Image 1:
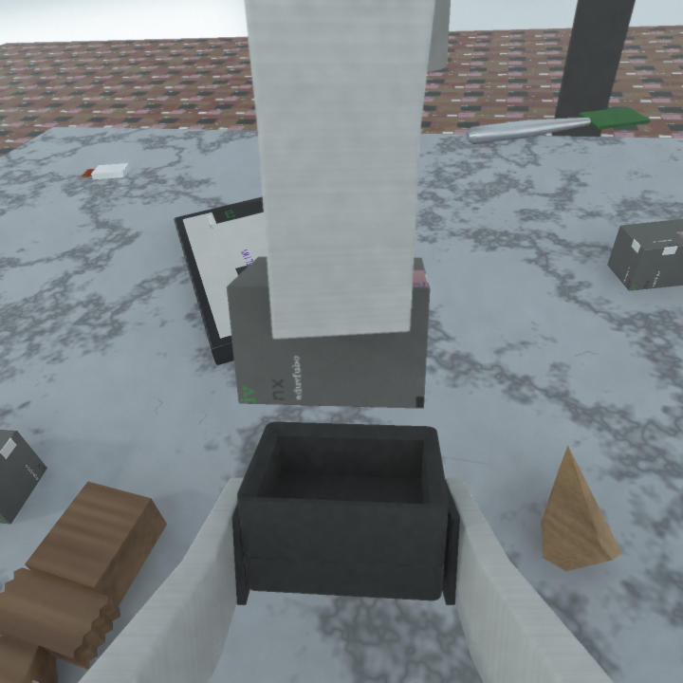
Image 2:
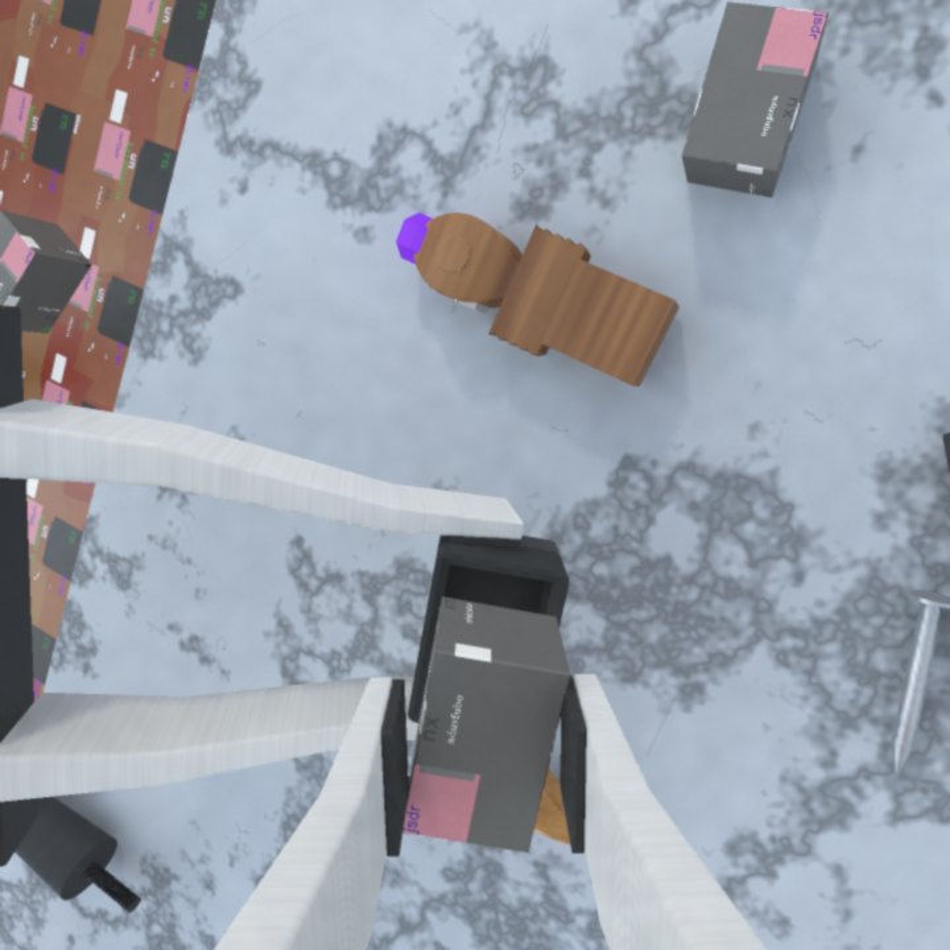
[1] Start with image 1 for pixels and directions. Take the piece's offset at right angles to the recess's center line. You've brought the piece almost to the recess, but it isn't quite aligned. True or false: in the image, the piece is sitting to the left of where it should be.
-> True

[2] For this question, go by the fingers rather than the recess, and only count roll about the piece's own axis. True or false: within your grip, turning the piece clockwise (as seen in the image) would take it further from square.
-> True

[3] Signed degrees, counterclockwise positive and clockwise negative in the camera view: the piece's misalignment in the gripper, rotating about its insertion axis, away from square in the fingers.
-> -12°

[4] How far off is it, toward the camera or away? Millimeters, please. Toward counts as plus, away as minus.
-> +1 mm

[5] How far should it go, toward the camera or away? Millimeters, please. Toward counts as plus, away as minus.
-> -1 mm

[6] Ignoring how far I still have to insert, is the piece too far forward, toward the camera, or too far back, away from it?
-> It's too far forward.
